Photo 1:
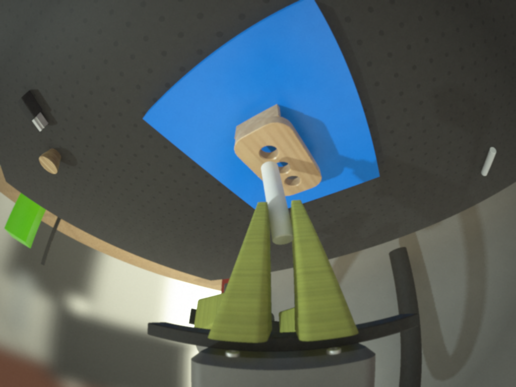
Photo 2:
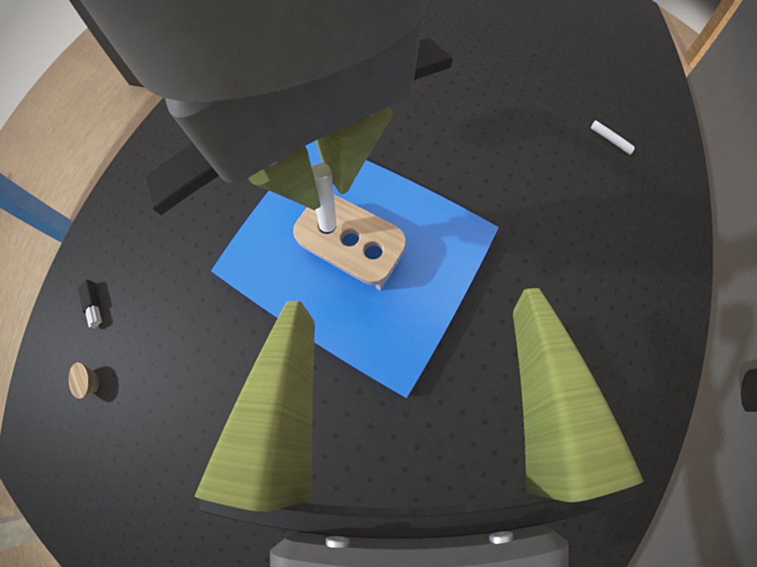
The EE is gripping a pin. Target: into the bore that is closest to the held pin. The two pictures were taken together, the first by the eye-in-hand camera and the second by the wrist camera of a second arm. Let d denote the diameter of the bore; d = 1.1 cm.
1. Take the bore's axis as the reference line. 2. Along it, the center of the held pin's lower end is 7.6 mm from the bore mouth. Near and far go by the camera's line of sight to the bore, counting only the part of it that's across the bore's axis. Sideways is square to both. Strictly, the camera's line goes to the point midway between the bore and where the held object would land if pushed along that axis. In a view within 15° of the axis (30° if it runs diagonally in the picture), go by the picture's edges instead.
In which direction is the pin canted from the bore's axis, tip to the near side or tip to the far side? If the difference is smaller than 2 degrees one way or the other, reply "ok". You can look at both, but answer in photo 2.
Near side
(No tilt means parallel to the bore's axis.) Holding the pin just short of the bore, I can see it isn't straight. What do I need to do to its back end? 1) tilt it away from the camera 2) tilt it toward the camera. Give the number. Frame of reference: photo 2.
2
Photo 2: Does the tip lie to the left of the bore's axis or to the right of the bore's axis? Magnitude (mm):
Right, 0.4 mm
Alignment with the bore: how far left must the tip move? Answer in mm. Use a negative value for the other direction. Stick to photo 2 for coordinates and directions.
0.4
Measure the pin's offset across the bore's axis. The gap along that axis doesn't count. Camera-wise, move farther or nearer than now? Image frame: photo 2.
Farther
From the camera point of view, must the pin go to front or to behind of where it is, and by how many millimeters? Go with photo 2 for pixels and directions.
To behind, 4.0 mm
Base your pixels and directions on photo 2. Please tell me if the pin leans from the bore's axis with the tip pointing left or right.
Left
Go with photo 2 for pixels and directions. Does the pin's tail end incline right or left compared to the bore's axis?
Right
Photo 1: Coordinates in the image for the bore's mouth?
[269, 153]
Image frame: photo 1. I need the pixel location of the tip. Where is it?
[269, 167]
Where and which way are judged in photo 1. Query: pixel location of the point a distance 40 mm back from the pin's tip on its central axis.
[281, 226]
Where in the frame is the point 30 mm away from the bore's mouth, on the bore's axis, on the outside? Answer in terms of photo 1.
[270, 194]
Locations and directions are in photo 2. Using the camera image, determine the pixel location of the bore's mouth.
[327, 225]
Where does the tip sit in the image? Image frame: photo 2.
[328, 224]
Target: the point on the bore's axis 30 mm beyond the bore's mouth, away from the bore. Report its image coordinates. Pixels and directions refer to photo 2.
[317, 199]
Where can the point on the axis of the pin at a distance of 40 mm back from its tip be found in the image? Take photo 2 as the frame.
[321, 180]
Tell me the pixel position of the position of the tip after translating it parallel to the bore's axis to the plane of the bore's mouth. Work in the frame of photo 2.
[330, 230]
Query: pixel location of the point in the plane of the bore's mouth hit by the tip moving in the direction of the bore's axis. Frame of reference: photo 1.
[269, 158]
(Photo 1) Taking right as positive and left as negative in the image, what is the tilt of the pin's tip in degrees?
-7°
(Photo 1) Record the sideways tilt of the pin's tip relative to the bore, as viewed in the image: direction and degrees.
Left, 7°
